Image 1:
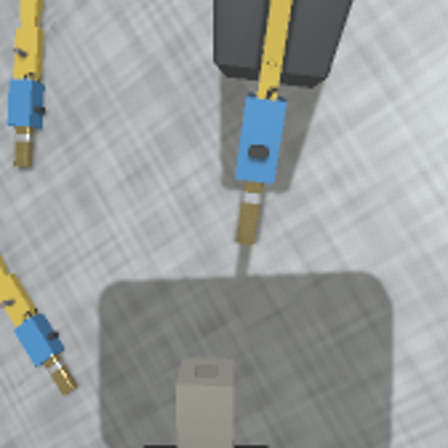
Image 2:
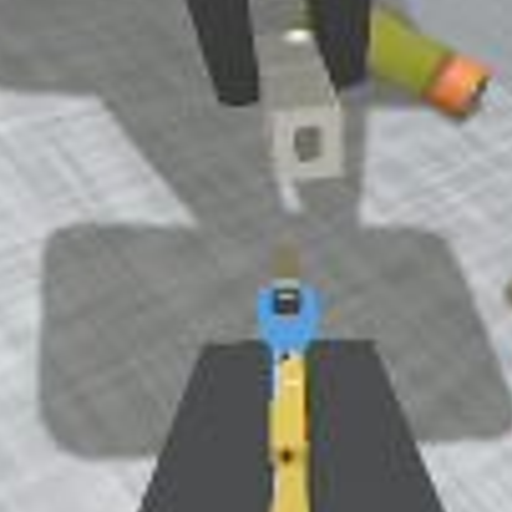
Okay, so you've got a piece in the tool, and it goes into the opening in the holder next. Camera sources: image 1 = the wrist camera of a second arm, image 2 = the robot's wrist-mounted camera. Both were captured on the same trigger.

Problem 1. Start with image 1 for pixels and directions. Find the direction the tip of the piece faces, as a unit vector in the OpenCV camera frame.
[-0.12, 0.92, 0.37]
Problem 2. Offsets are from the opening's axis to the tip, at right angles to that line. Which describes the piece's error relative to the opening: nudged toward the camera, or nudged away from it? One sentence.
It's nudged away from the camera.
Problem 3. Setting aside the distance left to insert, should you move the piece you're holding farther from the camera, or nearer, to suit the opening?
Nearer
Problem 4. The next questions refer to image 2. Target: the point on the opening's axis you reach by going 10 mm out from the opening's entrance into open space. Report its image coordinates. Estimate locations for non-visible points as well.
(319, 178)
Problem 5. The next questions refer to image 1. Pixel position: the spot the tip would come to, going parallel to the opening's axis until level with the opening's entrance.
(243, 364)
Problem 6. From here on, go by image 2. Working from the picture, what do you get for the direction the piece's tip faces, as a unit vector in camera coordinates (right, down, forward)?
[-0.02, -0.23, 0.97]
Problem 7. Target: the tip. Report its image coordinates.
(286, 266)
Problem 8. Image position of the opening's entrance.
(308, 144)
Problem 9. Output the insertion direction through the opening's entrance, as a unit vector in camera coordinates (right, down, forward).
[-0.15, -0.34, 0.93]
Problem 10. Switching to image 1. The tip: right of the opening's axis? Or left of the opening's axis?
right
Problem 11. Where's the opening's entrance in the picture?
(206, 371)
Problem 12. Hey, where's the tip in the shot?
(245, 240)
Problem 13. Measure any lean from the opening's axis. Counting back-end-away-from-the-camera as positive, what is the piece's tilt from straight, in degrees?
-7 degrees
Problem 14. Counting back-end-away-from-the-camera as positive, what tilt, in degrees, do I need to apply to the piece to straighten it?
7 degrees
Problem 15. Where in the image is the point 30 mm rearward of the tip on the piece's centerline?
(271, 67)
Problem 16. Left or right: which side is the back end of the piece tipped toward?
Right
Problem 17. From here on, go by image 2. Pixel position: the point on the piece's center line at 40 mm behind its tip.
(289, 480)
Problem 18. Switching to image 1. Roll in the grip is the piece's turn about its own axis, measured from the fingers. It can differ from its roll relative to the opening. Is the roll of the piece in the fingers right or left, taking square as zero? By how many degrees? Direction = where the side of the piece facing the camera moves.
Can't tell exactly from this view: somewhere between 22° left and 18° right. I'd look again from closer, or from another side.
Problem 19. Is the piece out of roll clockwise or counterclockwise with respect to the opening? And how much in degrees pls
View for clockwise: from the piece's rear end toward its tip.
Can't tell exactly from this view: somewhere between 8° clockwise and 33° counterclockwise. A closer look or another angle would help.
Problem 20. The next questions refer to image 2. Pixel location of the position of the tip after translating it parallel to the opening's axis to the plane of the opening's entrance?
(263, 169)
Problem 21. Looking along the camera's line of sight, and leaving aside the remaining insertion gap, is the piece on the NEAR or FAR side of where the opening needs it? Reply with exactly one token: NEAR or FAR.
FAR
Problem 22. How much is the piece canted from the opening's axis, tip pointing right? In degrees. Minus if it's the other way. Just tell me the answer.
+6
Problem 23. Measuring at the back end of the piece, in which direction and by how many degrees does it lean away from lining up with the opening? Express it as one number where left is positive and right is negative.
+6°
